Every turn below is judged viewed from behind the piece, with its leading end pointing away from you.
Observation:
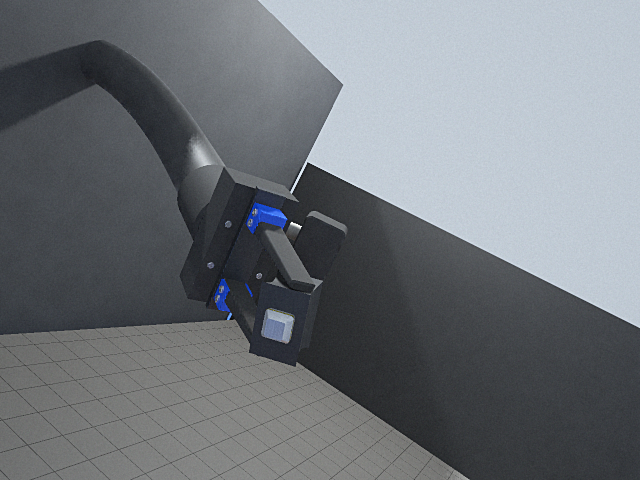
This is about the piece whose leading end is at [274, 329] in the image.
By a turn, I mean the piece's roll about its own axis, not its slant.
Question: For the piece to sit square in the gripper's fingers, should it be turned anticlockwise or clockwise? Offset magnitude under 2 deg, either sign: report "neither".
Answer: anticlockwise
